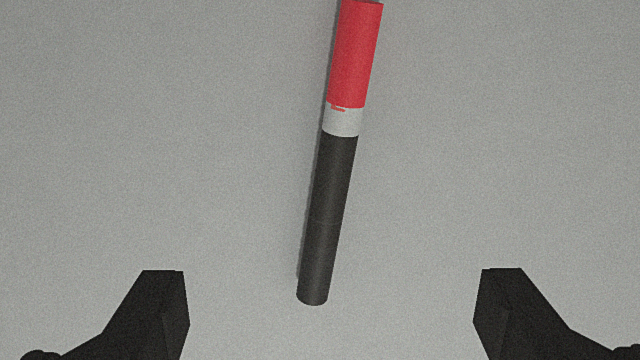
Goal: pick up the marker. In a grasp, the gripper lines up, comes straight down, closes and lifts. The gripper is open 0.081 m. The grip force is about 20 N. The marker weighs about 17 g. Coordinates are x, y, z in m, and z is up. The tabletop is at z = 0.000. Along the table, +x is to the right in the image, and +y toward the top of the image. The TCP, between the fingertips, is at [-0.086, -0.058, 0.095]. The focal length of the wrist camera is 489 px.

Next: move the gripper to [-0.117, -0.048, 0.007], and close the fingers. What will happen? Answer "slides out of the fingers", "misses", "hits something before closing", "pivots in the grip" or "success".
hits something before closing
